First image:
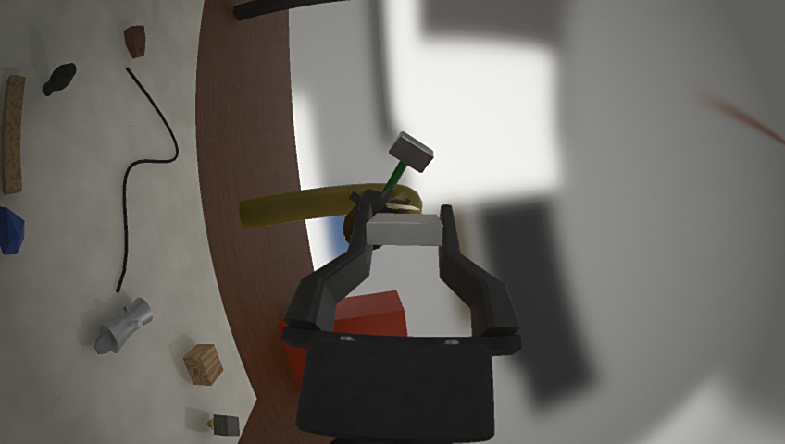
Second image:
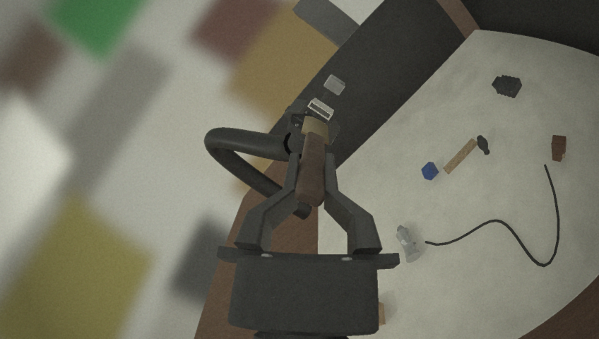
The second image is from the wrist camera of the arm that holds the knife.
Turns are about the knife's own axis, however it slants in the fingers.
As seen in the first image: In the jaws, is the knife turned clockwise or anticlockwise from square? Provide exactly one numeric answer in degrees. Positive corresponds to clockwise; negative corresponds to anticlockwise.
-25.0
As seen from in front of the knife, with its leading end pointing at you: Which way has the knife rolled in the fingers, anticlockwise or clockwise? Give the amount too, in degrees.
anticlockwise, 25.0°
